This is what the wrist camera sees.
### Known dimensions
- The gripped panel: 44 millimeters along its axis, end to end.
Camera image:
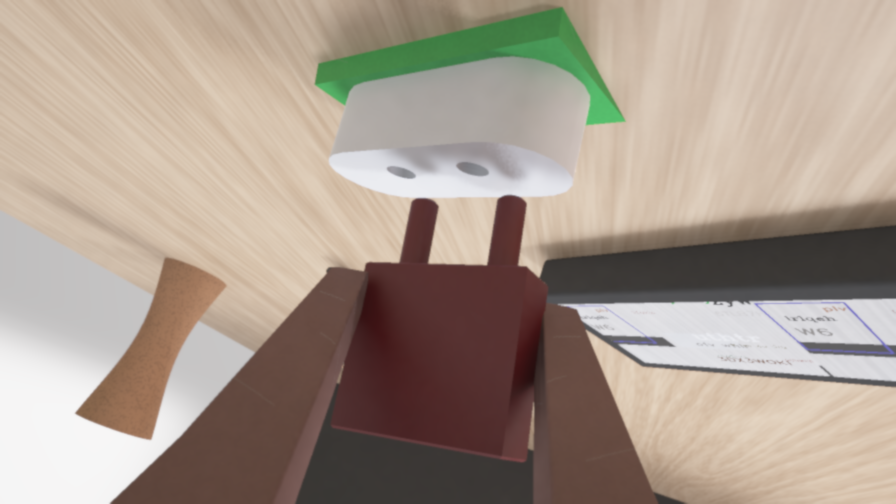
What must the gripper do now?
Swing the gripped panel's tail end 4° left and 4° away from the camera, pivoting on its leading end. Roll it 11° counterclockwise, as seen from its tail end. Shift the gripped panel 7 mm left and 2 mm away from the camera. Then slide it straight in.
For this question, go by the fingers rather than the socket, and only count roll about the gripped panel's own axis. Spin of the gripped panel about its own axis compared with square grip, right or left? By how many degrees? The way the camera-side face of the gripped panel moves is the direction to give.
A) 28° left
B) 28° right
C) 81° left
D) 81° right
A
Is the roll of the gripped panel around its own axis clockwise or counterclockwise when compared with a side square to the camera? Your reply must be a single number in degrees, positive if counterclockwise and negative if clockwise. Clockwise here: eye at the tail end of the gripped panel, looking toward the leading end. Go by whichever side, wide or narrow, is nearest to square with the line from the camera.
28
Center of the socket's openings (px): (435, 171)
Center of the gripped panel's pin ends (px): (467, 200)
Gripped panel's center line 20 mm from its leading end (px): (449, 304)
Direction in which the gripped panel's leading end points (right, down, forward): [0.17, -0.94, 0.29]
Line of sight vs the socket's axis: 70°
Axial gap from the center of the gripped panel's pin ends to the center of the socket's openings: 5 mm
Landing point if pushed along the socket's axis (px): (473, 177)
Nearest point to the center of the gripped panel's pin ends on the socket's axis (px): (429, 193)
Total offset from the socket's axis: 8 mm
